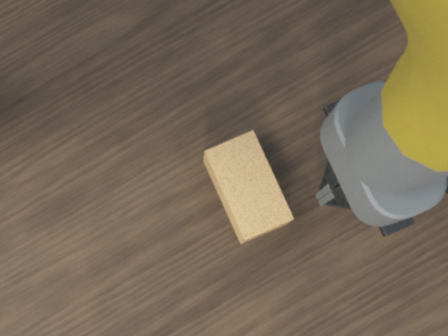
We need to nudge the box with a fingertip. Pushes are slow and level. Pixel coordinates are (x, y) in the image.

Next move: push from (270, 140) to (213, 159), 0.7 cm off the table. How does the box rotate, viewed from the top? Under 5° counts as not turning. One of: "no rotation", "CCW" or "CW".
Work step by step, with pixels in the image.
In the image, it goes mostly left.
The center of mass is at (246, 188).
The push's line passes above the center of mass.
Pushing left, above the center of mass, turns it counterclockwise.
Answer: CCW
